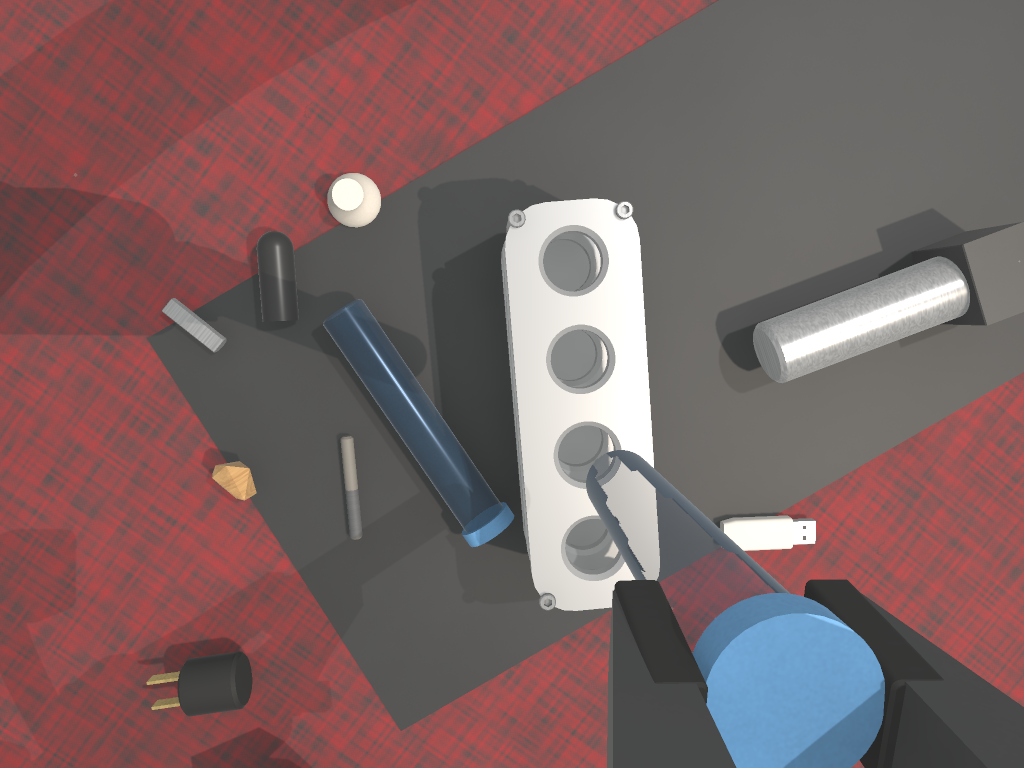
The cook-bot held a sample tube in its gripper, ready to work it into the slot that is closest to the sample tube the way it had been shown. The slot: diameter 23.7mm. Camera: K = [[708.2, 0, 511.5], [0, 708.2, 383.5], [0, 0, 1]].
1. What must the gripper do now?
Move the sample tube 5 mm down in the image. Then guide it straight in.
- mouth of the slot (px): (587, 455)
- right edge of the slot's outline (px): (617, 455)
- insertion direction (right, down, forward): [-0.04, -0.10, 0.99]
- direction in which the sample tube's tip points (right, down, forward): [-0.04, -0.10, 0.99]
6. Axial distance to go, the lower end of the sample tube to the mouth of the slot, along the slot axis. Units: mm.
Hard to tell when looking along the axis: about 59 to 89 mm. A side view would settle it.
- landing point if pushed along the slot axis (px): (588, 444)
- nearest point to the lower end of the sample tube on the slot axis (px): (618, 496)
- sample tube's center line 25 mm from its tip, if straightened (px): (636, 504)
